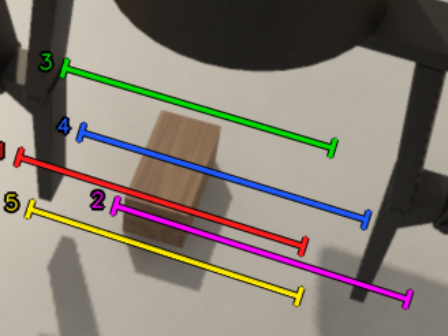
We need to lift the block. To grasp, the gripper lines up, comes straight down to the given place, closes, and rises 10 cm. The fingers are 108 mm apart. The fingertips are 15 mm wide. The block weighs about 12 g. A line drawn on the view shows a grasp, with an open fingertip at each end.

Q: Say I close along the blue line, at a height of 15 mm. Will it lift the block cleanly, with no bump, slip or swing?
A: Yes
